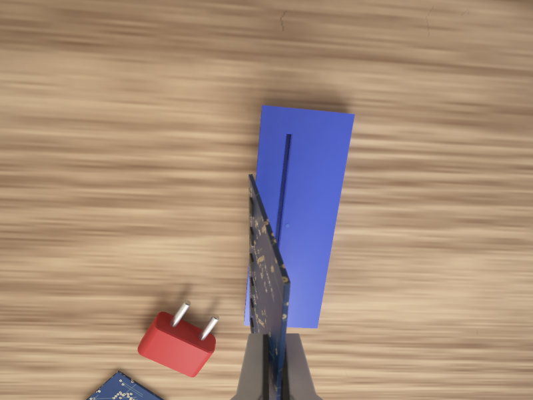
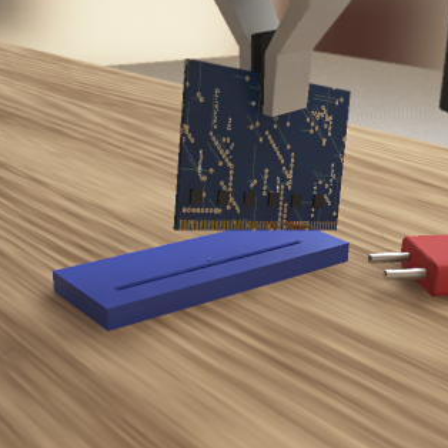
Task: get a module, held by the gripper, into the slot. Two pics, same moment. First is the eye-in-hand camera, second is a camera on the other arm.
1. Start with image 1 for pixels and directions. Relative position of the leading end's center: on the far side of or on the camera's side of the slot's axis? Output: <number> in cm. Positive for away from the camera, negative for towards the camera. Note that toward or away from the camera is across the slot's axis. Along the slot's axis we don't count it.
+1.10

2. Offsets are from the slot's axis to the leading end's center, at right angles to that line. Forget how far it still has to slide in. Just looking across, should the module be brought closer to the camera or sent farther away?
closer

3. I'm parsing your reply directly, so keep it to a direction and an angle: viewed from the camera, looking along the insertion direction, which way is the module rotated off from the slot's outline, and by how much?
counterclockwise 5°

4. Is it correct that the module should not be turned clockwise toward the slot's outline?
No

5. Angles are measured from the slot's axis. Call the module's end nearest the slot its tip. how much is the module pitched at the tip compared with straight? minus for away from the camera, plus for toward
+13°

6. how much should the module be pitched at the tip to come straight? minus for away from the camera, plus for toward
-13°

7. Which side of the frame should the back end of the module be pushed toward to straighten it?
Left

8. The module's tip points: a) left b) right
a
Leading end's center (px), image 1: [250, 261]
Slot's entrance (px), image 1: [278, 224]
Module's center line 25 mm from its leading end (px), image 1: [259, 301]
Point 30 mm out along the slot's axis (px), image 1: [284, 251]
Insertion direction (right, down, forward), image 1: [-0.05, -0.30, 0.95]
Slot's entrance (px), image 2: [215, 263]
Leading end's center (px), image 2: [263, 230]
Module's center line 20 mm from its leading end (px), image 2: [267, 181]
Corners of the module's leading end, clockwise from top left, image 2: [178, 230], [330, 230], [333, 230], [181, 230]
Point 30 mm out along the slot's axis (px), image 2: [216, 194]
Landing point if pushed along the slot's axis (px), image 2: [261, 266]
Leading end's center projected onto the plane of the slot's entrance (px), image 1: [250, 246]

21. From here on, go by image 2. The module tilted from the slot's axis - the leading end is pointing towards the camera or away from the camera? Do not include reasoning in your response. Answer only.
Towards

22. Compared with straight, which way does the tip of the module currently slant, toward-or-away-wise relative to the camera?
Toward the camera
